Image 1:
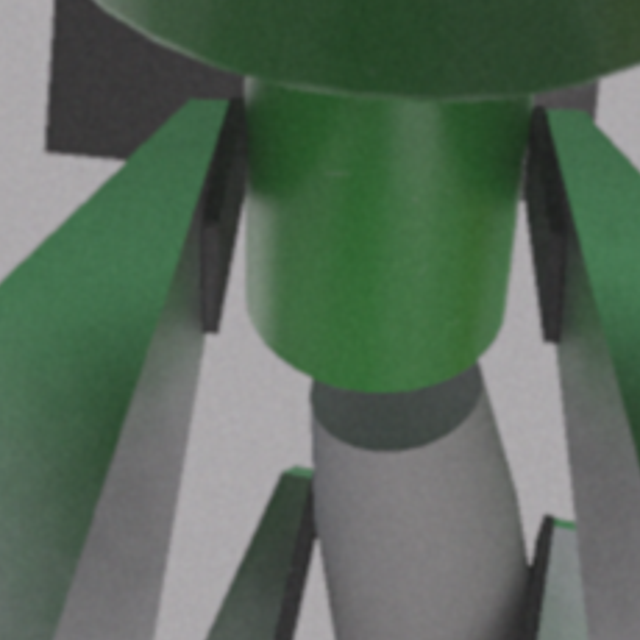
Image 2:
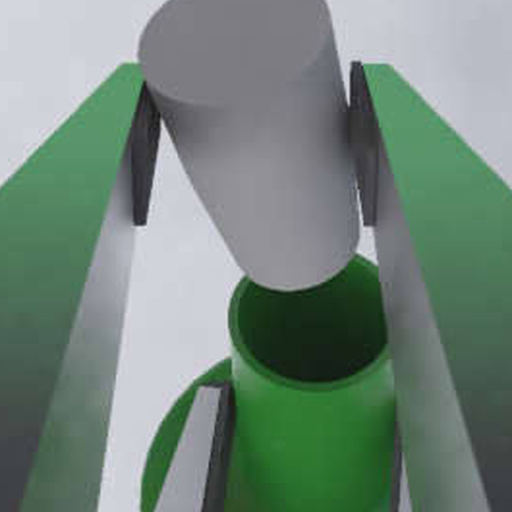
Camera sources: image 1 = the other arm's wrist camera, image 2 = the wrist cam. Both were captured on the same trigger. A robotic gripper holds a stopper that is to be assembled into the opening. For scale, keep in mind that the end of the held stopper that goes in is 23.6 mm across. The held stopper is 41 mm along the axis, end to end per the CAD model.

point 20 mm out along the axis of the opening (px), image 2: (313, 231)
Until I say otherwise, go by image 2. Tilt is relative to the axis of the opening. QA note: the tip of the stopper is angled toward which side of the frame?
Right
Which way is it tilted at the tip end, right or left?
right
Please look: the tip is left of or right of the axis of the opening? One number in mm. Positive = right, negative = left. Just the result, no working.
-2.5
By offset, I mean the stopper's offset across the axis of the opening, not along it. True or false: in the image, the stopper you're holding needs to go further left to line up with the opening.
False
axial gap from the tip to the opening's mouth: 16.0 mm
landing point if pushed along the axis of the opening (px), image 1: (404, 280)
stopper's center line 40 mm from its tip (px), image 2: (235, 40)
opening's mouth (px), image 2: (315, 314)
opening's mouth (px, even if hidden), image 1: (376, 292)
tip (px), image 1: (395, 384)
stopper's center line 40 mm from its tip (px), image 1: (433, 613)
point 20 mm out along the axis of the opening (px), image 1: (367, 422)
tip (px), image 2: (296, 236)
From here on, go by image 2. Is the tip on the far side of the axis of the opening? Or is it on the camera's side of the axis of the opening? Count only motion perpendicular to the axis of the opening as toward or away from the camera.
far side
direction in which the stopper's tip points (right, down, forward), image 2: [0.22, 0.74, 0.64]
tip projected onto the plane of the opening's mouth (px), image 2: (298, 301)
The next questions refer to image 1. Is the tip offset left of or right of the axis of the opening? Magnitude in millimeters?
right, 2.8 mm
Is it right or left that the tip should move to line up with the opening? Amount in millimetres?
left, 2.8 mm
